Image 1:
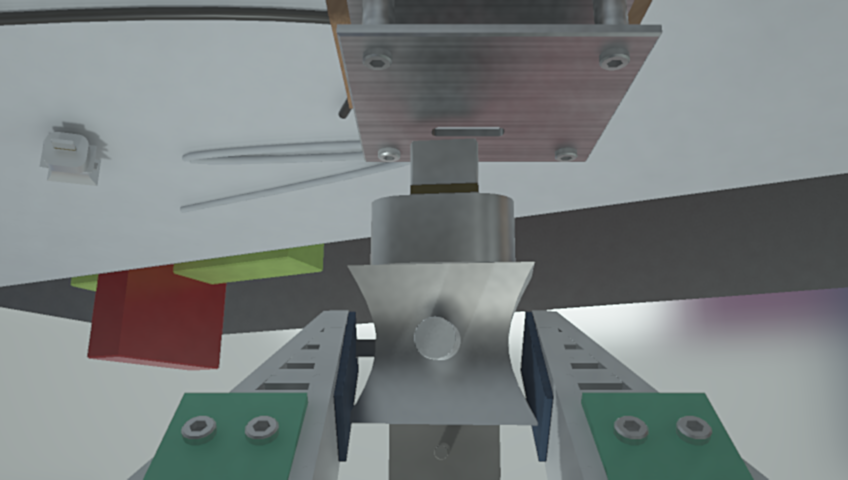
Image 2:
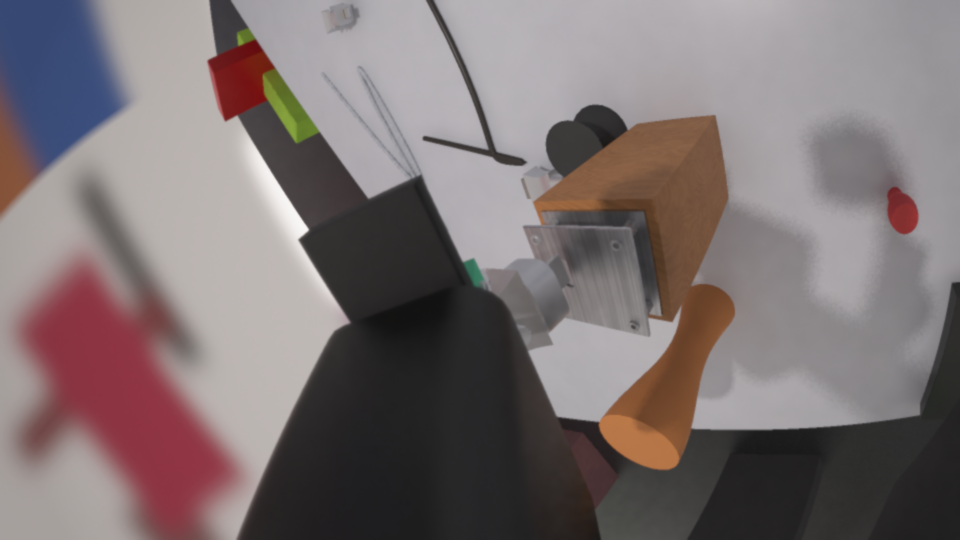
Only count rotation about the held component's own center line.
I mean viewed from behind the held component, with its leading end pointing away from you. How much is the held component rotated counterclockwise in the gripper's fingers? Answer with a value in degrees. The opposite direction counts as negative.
+7
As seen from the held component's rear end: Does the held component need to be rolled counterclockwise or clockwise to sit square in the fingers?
Clockwise
